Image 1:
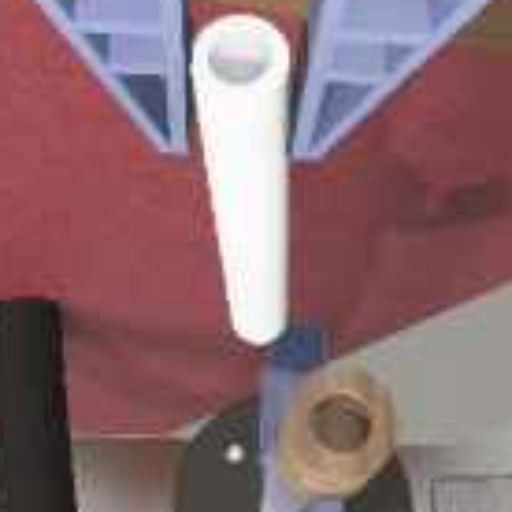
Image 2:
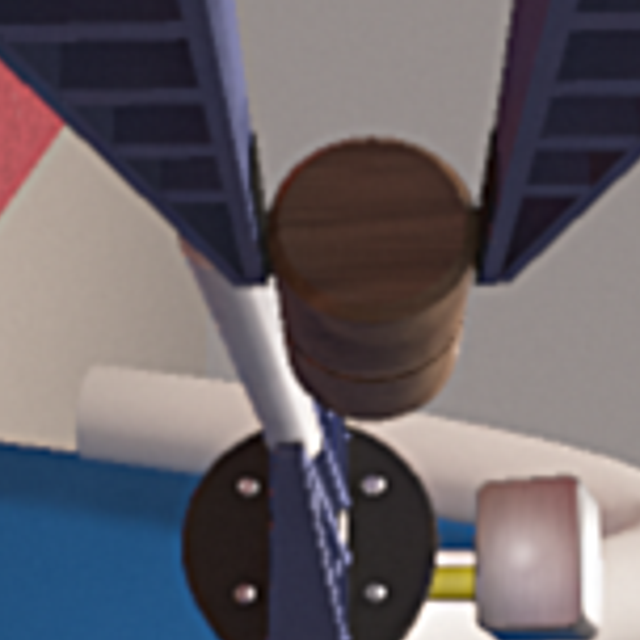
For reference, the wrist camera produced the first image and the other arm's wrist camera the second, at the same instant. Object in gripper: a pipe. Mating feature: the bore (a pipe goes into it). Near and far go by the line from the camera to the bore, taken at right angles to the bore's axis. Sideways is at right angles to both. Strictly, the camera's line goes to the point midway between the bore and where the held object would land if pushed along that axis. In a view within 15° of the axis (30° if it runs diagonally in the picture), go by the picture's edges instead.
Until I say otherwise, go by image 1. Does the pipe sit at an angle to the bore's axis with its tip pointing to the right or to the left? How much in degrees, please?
right, 3°

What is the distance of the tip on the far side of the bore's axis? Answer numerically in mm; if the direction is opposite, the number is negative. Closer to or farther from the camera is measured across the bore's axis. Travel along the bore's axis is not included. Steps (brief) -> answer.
Image 1: tip at (259, 316), bore at (341, 421)
Image 2: tip at (217, 231), bore at (370, 340)
Let g be the gap along the axis, d the offset away from image 1's camera, and s the offset to the right in image 1
s ≈ -24.0 mm
In image 1 it looks 10.7 mm out along the axis: 0.24 g + 0.95 d + 0.2 s = 10.7
In image 2 it looks -15.8 mm out along the axis: 0.4 g + 0.29 d + 0.87 s = -15.8
Solving: g = 1.1 mm, d = 16.0 mm
So: 16.0

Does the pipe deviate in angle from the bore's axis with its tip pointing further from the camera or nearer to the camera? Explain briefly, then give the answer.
Tip at (259, 316)
50 mm back along its center line: (253, 243)
If it were straight, that would be at (273, 233)
The difference has a component of 15.5 px nearer to the camera
At about 5.14 px/mm, that's 15.5 / 5.14 = 3.0 mm
Its tail end leans asin(3.0 / 50) = 3° that way, so its tip points further from the camera
So: further

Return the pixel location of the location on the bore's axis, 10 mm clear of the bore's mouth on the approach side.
(347, 410)

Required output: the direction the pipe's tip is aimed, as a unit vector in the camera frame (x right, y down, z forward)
[0.12, 0.35, 0.93]

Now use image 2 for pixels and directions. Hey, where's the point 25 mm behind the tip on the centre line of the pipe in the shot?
(240, 294)

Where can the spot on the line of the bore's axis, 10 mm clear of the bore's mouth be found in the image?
(370, 367)

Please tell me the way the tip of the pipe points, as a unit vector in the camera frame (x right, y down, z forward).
[-0.07, -0.30, -0.95]

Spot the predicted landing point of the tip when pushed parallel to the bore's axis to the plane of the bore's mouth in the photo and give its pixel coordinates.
(217, 227)

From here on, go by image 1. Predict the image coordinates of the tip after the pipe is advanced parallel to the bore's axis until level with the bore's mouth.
(258, 317)

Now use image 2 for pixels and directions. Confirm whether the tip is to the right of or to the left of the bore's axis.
left

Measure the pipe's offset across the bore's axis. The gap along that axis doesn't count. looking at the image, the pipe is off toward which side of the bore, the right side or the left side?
the left side
